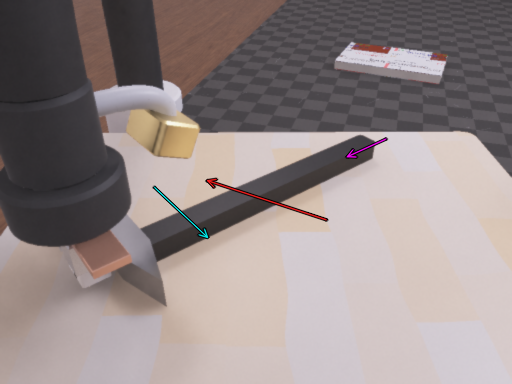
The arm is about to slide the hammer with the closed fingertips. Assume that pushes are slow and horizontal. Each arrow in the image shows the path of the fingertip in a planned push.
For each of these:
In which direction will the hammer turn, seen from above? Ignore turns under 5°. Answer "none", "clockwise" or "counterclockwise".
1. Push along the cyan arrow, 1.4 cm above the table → clockwise
